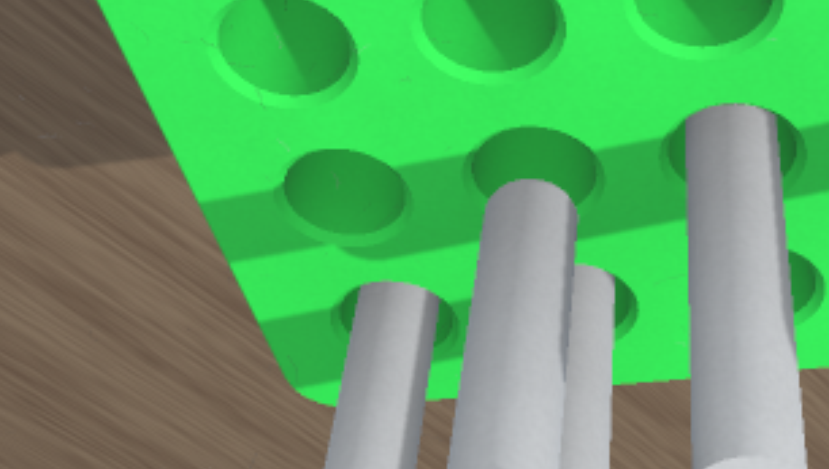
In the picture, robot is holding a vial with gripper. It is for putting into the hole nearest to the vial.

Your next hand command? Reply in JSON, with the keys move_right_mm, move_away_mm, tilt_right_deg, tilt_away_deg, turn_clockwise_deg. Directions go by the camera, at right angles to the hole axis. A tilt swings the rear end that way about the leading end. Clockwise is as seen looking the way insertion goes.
{"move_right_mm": -0.1, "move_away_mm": 0.7, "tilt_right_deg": 1, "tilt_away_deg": 1, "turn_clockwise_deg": 0}
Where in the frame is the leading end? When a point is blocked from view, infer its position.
[532, 209]
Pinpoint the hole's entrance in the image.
[533, 178]
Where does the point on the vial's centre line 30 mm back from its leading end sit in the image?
[505, 447]
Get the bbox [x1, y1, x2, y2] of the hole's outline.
[471, 133, 596, 222]
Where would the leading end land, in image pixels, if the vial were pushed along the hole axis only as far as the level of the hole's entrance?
[535, 174]
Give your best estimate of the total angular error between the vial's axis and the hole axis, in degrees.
2°
